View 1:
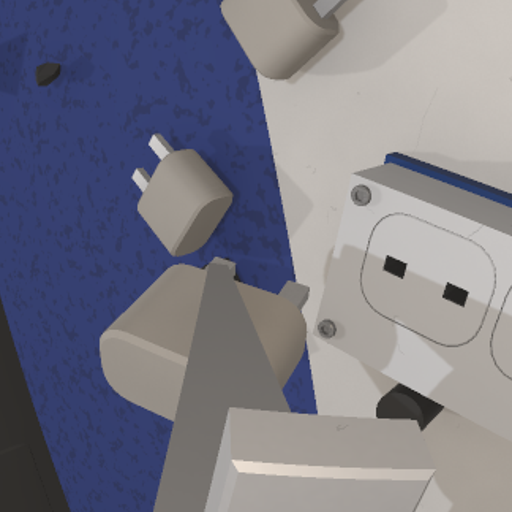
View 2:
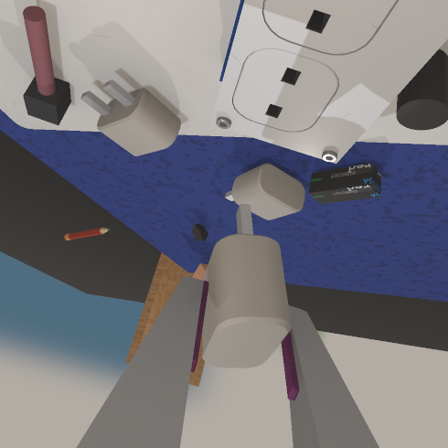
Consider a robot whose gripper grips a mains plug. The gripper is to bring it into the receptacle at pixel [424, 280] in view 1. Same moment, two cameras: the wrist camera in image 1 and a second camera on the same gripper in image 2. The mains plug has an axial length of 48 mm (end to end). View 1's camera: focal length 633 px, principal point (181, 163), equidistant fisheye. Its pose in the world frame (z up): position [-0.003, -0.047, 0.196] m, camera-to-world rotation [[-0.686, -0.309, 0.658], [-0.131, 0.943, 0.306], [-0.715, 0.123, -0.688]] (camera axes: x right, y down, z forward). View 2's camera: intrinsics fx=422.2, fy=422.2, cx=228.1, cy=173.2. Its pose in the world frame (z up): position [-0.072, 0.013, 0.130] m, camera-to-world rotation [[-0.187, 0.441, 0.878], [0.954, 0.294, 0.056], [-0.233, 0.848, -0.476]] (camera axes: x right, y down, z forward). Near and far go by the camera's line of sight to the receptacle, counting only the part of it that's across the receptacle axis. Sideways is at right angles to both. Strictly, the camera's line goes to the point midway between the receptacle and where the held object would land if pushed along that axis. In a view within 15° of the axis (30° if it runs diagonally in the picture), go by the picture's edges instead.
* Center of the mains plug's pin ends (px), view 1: (261, 276)
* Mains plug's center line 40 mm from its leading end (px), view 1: (189, 369)
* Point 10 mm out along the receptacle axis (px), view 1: (410, 289)
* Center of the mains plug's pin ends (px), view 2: (236, 225)
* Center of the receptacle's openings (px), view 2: (281, 94)
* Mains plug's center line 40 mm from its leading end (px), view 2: (243, 323)
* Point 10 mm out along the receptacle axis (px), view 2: (277, 115)
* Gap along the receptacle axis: 45.1 mm
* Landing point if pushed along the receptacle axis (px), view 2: (259, 134)
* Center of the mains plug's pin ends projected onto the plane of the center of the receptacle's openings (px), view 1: (347, 240)
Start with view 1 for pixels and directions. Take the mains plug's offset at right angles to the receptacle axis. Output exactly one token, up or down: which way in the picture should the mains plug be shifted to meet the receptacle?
down
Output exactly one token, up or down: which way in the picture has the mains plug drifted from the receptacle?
up
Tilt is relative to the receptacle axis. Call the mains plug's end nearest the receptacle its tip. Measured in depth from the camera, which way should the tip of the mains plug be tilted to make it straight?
Toward the camera
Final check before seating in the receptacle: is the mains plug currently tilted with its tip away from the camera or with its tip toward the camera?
It is tilted with its tip 2° away from the camera.
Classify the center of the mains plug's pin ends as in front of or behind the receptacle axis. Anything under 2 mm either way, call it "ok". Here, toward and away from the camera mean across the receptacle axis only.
Behind
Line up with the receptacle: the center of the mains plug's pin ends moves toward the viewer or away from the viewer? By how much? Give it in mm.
Toward, 19.2 mm
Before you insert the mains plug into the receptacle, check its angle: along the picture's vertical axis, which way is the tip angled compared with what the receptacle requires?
Up
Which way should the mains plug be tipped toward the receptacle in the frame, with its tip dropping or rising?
dropping
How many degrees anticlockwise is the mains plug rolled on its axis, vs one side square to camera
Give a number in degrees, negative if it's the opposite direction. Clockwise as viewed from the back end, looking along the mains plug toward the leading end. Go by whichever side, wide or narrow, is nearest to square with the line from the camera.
25
